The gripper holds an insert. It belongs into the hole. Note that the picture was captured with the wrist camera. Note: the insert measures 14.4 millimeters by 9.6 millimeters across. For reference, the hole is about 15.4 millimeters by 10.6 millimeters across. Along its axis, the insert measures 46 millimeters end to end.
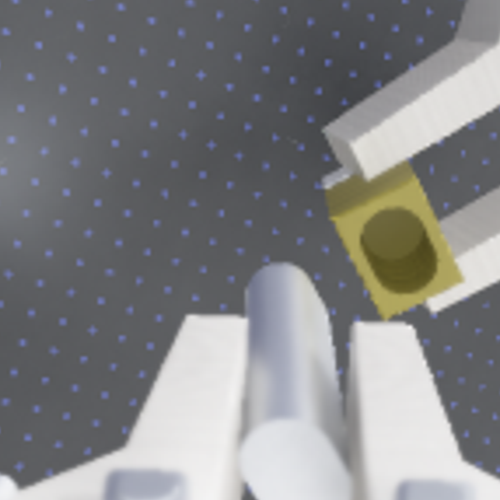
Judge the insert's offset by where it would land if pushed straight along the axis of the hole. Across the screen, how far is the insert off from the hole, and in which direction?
18 mm to the left

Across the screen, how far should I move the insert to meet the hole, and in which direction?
18 mm to the right

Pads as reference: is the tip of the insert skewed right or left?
Left

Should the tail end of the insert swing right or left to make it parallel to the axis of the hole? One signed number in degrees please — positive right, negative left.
0

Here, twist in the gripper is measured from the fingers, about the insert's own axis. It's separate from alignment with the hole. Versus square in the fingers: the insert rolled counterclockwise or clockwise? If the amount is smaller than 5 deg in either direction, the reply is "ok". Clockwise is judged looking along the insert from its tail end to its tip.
Counterclockwise

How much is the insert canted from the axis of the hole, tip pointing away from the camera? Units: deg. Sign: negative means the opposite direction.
0

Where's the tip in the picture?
x=288, y=308

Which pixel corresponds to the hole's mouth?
x=399, y=251

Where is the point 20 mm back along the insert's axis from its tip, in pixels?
x=291, y=368

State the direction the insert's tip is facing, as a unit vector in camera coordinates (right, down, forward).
[-0.06, -0.45, 0.89]

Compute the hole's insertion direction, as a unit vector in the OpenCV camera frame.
[-0.05, -0.45, 0.89]

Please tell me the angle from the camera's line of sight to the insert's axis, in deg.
22

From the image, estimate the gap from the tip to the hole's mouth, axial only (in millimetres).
19

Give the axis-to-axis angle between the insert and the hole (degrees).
0
